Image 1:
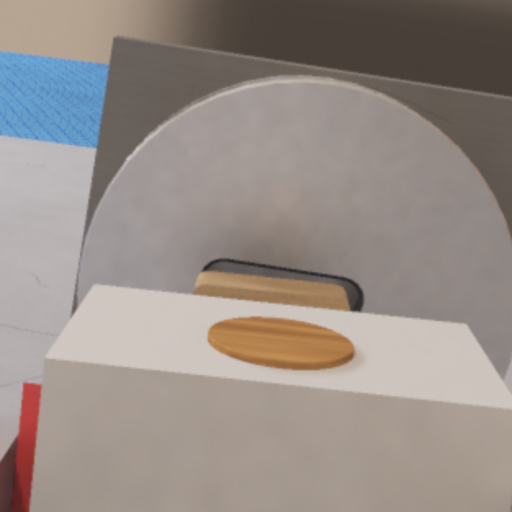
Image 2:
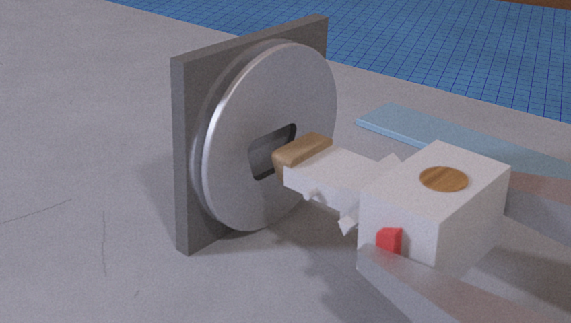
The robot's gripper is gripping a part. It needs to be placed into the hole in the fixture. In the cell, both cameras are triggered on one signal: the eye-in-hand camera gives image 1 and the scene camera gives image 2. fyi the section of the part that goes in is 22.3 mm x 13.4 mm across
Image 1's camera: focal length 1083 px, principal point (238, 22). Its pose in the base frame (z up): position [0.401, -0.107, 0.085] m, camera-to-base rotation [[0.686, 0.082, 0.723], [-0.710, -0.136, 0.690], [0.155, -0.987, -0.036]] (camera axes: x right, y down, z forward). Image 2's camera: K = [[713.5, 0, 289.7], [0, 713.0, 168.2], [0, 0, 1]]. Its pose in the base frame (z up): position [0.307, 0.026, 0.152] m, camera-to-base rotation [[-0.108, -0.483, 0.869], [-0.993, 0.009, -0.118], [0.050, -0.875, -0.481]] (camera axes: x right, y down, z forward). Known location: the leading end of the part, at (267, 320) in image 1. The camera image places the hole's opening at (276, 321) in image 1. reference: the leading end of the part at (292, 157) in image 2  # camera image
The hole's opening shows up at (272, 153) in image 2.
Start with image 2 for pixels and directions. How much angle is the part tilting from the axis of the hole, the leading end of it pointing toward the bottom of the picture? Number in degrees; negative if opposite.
+0.6
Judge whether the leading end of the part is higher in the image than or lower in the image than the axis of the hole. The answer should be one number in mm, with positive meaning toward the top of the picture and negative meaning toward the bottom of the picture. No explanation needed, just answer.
+1.5
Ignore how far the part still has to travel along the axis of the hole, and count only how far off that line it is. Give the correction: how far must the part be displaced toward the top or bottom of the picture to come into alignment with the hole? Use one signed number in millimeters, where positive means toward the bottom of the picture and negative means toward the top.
+1.5 mm
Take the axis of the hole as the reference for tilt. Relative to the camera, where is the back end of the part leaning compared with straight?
Toward the camera
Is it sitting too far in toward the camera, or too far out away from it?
Too far in toward the camera
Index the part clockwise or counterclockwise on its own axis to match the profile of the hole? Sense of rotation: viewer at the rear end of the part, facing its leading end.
clockwise
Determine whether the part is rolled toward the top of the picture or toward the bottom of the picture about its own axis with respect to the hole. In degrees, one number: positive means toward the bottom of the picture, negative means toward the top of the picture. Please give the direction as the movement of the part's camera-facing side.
+3.3
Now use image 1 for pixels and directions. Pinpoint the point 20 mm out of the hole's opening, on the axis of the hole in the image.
(280, 365)
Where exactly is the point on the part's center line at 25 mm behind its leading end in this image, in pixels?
(267, 374)
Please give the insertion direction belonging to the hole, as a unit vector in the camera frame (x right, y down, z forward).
[0.01, -0.03, 1.00]
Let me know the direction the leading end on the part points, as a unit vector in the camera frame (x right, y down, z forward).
[0.03, 0.00, 1.00]
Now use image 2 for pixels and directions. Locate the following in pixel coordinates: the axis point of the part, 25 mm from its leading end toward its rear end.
(349, 181)
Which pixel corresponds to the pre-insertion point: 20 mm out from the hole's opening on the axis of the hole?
(315, 172)
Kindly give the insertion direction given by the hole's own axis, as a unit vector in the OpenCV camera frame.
[-0.76, -0.35, 0.55]
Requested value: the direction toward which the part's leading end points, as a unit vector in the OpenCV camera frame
[-0.75, -0.33, 0.58]
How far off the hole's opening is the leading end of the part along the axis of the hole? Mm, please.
10.9 mm
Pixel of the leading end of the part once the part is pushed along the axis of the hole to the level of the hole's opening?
(268, 147)
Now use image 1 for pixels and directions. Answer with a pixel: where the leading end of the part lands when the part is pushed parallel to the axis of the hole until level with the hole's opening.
(266, 299)
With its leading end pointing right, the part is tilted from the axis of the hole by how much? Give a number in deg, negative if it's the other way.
+1.0
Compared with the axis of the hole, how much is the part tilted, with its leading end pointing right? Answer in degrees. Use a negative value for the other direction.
+1.0
